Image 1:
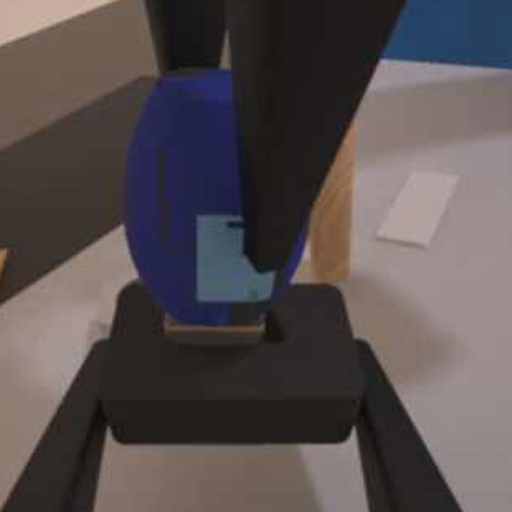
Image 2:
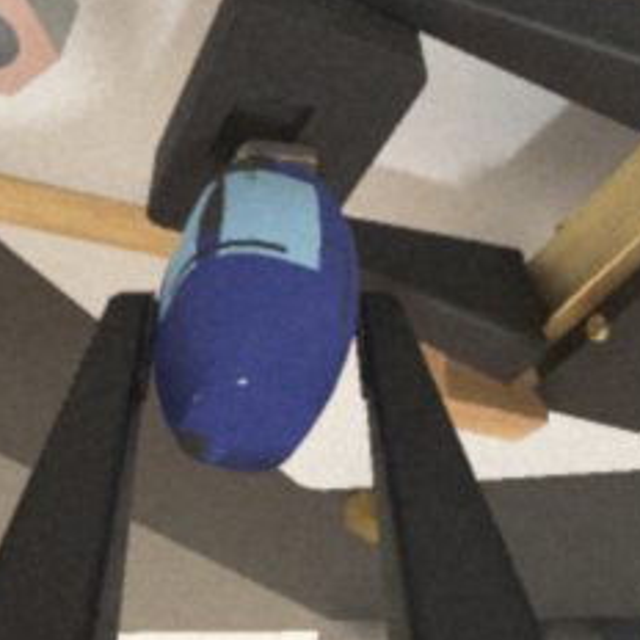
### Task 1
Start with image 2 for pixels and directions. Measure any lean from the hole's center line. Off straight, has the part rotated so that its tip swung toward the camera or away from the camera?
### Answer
Away from the camera
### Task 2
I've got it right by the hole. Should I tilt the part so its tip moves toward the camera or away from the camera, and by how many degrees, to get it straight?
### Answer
Tip toward the camera, 3°
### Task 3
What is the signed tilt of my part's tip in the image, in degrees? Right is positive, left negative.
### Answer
2°
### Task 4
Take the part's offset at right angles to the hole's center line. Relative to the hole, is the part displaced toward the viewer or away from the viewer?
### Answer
Away from the viewer
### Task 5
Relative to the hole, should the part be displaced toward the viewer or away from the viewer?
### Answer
Toward the viewer
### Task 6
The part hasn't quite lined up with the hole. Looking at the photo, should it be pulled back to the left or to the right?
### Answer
It should be pulled back to the left.
